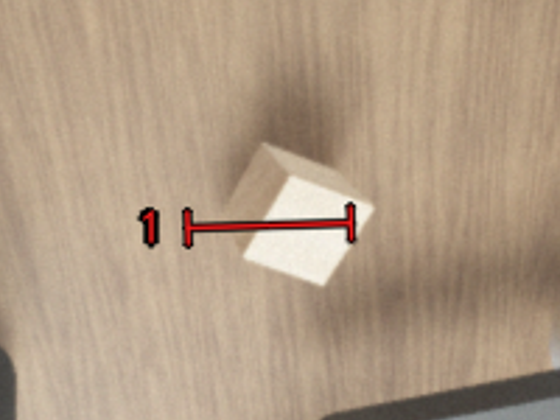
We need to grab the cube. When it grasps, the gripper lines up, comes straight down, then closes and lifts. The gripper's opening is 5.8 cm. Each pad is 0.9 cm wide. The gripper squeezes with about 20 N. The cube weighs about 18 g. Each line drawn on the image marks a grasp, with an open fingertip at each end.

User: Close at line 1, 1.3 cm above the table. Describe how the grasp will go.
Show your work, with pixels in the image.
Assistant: Open fingertips: [187, 228] and [350, 223]
Way in: clear.
The fingers overlap it by 1.8 cm from their tips.
Width at the pads: 3.6 cm
Once gripped, the pads press on it about 10° from head-on.
Weight: about 18 g
Center of mass: [291, 212], 0.7 cm horizontally from the middle of where it's gripped
The pads can hold that.
Answer: It's held firmly, and lifts cleanly.
